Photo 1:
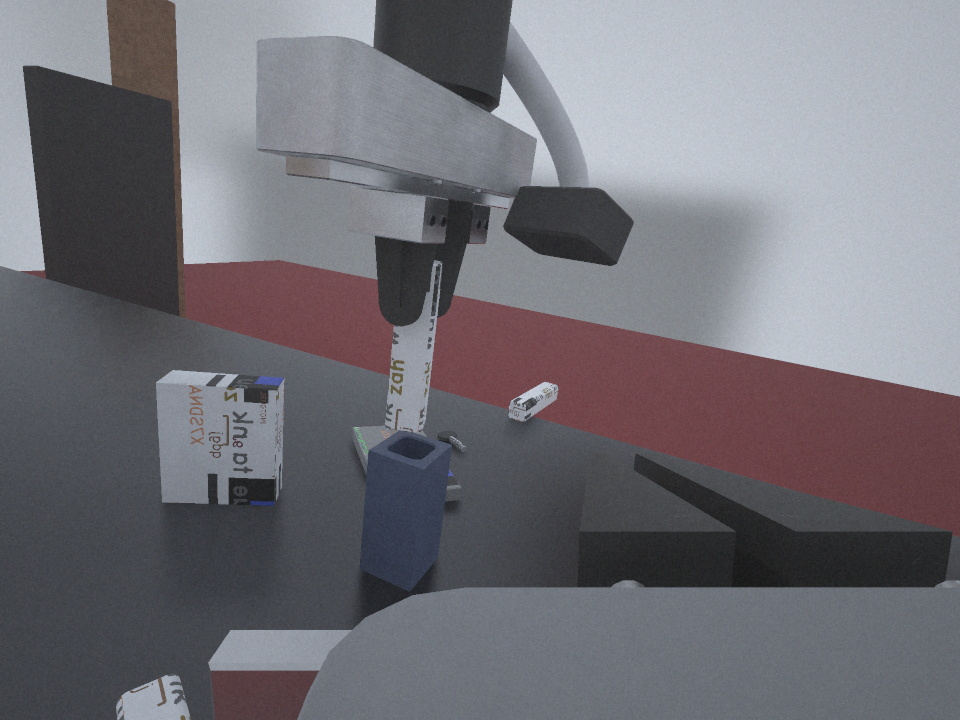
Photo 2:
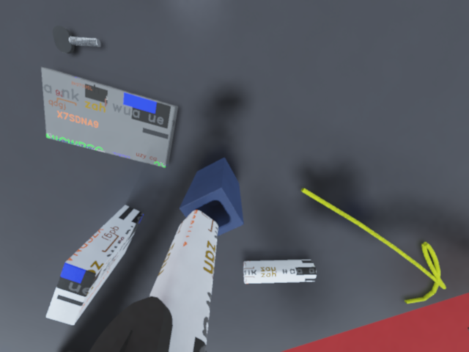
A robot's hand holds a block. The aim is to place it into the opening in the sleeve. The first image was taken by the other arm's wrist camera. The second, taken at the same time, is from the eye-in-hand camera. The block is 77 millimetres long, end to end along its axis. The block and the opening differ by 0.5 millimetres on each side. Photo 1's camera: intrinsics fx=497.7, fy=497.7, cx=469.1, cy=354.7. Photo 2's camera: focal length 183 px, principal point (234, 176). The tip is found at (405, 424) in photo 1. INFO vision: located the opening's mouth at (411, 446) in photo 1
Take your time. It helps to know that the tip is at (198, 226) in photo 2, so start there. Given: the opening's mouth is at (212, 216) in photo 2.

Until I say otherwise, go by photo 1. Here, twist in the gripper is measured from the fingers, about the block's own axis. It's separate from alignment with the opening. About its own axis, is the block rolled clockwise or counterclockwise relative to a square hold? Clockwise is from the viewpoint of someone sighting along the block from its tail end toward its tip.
Counterclockwise
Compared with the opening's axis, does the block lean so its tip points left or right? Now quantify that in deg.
0°
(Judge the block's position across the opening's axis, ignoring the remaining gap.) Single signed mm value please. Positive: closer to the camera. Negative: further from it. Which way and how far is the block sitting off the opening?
-5.4
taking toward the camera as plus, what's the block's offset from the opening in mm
-5.4 mm
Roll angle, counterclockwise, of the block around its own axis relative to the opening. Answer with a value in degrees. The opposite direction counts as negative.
20
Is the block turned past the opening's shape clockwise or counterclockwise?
counterclockwise
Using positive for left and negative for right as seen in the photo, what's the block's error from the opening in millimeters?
+3.9 mm
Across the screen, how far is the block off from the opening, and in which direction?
3.9 mm to the left
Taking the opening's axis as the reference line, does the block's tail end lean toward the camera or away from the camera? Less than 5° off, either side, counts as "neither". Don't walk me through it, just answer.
neither
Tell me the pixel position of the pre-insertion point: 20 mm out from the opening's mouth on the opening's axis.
(415, 407)
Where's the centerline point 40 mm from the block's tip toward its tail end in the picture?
(413, 342)
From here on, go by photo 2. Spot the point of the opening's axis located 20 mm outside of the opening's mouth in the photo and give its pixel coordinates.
(208, 239)
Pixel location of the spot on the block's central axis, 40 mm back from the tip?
(180, 295)
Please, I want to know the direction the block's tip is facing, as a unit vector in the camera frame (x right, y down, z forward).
[-0.02, -0.36, 0.93]
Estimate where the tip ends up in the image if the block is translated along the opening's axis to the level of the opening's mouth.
(201, 217)
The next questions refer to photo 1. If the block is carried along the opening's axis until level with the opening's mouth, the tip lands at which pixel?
(403, 441)
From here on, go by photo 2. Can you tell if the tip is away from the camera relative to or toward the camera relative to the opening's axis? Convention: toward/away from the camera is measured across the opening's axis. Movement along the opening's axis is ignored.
Away
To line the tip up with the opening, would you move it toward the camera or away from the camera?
Toward
